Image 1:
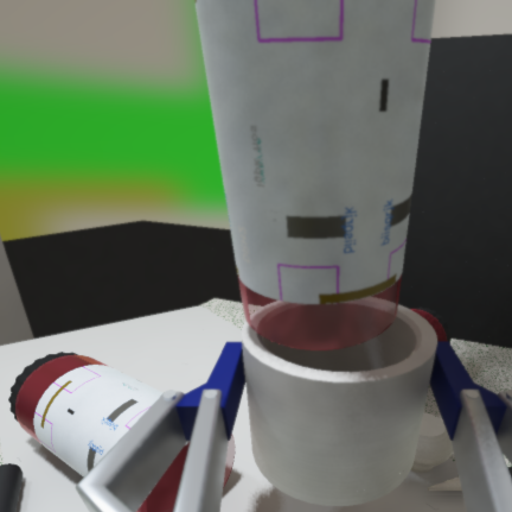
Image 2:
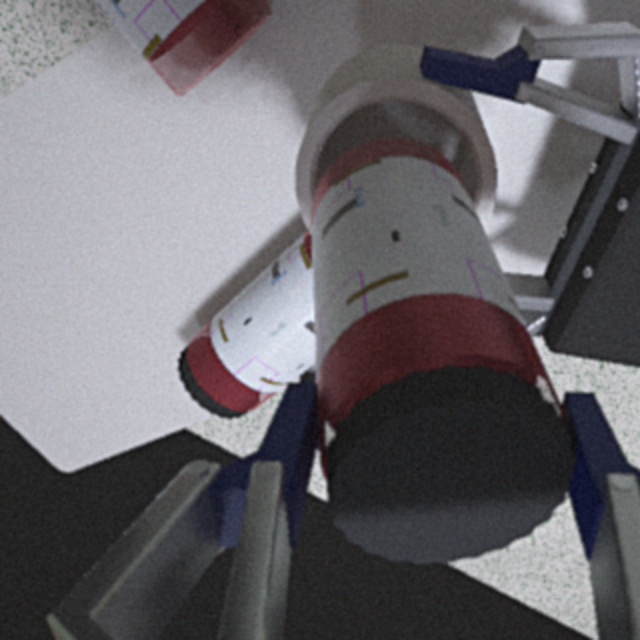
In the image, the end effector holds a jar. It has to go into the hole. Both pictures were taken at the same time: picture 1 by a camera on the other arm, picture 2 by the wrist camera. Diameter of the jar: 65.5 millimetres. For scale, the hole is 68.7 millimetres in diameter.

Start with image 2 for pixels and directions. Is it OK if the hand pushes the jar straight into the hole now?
Not yet. Tilt the jar's back end 6 deg left and 4 deg to the near side, pivoting on its leading end. Move the jar 2.7 mm right and 7.9 mm to the near side. Then slide it straight in.

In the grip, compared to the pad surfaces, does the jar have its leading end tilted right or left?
left
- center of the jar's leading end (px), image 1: (320, 308)
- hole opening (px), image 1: (338, 327)
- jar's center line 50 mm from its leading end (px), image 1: (318, 185)
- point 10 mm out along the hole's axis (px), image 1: (339, 307)
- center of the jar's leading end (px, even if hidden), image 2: (389, 215)
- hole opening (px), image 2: (396, 188)
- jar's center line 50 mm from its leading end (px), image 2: (404, 278)
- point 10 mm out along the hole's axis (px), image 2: (396, 197)
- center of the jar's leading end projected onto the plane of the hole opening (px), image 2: (390, 206)
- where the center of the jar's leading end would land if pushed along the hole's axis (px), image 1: (320, 326)

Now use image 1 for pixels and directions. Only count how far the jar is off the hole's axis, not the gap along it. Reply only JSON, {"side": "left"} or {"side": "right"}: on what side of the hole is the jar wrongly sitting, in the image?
{"side": "left"}
